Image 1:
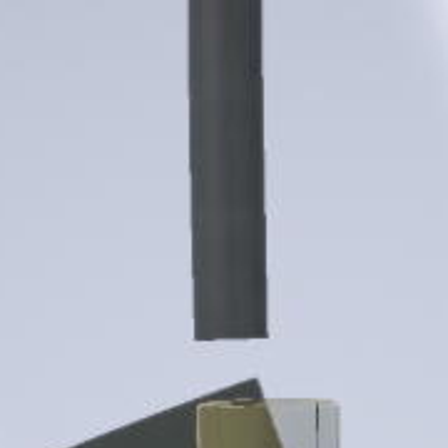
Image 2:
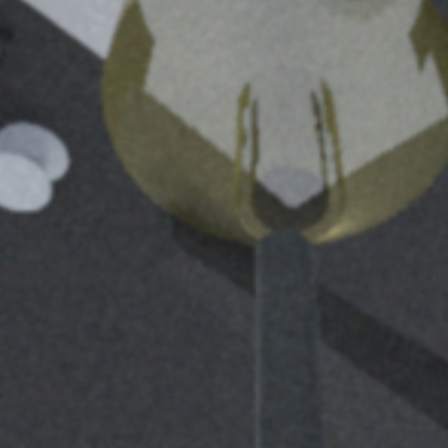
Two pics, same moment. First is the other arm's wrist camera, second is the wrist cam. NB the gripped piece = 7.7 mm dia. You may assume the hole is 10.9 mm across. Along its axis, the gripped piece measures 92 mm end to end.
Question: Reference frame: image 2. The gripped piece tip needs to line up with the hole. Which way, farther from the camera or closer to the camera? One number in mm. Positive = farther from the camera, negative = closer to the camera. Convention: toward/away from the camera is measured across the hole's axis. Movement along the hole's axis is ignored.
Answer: -4.3
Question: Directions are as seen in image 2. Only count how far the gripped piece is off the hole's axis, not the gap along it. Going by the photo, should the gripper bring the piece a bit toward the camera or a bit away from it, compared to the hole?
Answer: A bit toward the camera, 4.3 mm.
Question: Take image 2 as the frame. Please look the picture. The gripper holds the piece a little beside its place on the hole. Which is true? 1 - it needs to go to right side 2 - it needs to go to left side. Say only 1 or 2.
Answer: 1
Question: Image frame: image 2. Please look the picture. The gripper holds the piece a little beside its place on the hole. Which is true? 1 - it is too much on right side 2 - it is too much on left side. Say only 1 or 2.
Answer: 2
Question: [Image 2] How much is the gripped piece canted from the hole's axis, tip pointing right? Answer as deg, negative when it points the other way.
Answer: 0
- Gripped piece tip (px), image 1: (231, 339)
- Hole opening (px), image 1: (267, 402)
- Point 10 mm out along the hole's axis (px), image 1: (265, 310)
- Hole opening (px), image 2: (290, 200)
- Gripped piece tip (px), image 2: (284, 252)
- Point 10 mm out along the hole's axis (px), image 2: (291, 237)
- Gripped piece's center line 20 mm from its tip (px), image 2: (288, 340)
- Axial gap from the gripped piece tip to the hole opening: 6.9 mm
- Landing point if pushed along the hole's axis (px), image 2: (284, 226)
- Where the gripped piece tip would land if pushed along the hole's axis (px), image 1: (232, 404)
